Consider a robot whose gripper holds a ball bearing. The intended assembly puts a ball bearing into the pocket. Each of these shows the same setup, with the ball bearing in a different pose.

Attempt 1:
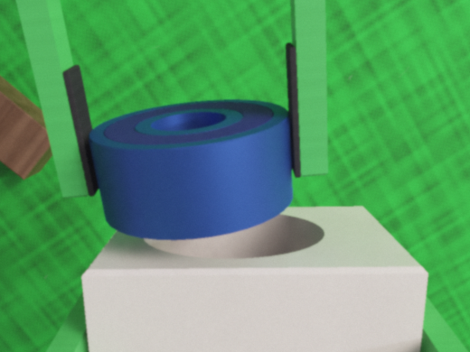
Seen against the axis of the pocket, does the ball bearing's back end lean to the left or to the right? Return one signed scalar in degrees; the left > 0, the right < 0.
5

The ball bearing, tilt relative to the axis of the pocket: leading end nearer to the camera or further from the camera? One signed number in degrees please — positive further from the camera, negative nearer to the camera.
8

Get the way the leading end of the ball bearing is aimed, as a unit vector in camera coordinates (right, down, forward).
[0.10, 0.89, 0.45]

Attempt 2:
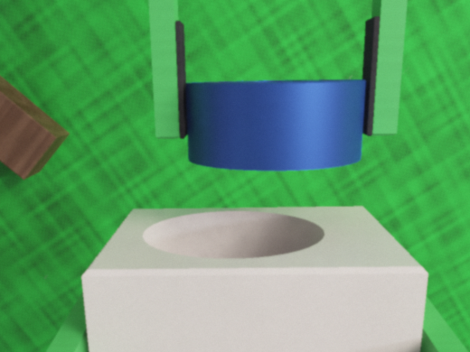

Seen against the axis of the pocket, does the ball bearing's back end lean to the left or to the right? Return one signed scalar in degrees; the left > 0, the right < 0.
0

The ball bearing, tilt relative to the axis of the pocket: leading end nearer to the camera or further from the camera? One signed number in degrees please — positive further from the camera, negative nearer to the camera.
0

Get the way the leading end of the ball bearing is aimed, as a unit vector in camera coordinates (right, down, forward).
[0.02, 0.95, 0.32]

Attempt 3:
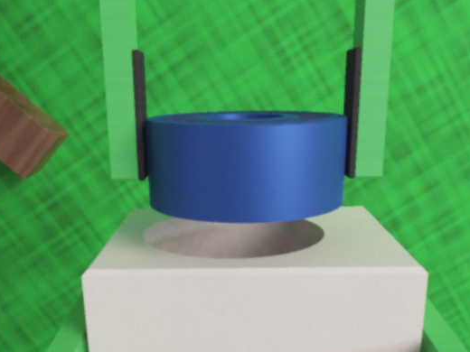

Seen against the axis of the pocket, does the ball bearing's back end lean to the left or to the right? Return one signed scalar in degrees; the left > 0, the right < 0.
0

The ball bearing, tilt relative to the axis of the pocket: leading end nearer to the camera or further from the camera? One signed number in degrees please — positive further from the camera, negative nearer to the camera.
0

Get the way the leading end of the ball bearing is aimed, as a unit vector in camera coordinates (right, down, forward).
[0.02, 0.95, 0.32]

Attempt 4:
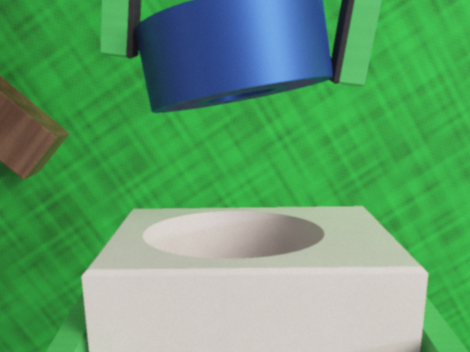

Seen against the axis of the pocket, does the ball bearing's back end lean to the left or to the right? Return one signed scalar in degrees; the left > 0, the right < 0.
9

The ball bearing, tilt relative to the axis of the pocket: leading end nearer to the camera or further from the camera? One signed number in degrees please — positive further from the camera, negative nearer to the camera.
-6

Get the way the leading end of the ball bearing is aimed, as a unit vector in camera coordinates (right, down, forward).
[0.18, 0.96, 0.22]

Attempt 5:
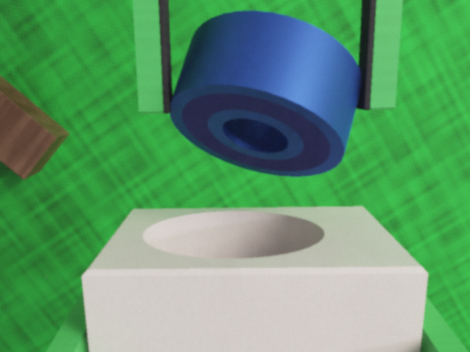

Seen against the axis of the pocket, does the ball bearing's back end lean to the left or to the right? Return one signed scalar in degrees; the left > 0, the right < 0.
-16

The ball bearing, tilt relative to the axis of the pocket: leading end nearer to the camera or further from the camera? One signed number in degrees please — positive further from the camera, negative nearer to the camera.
-32

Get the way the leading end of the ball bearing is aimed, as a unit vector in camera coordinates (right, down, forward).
[-0.27, 0.94, -0.20]

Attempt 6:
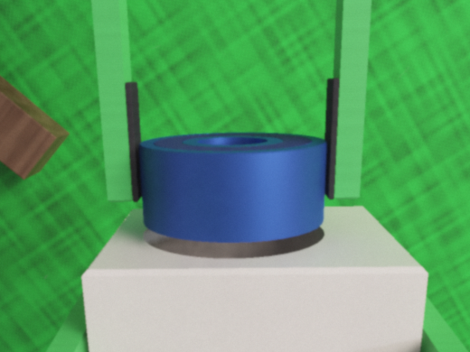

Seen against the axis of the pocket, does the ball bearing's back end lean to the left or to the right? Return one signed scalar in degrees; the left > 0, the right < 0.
0

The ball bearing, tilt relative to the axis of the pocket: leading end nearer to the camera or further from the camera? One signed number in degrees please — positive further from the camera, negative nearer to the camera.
0

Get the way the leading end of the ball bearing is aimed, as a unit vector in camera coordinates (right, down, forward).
[0.02, 0.95, 0.32]

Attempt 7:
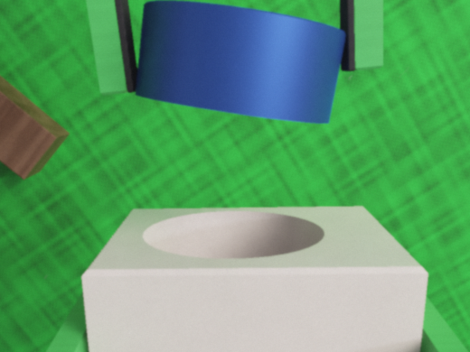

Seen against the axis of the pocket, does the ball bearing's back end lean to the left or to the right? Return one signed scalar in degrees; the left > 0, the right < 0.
-9

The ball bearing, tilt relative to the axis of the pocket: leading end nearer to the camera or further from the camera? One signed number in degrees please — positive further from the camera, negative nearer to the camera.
-1

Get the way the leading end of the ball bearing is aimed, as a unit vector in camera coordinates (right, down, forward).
[-0.14, 0.94, 0.31]

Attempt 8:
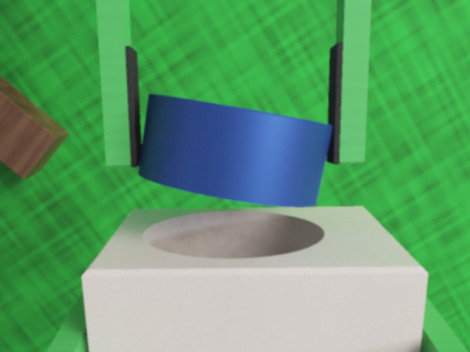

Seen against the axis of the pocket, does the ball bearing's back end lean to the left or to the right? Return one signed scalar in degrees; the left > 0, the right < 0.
-11

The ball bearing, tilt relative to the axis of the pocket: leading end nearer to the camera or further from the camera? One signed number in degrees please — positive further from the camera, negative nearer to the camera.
-4

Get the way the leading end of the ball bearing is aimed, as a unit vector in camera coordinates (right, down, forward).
[-0.17, 0.95, 0.25]
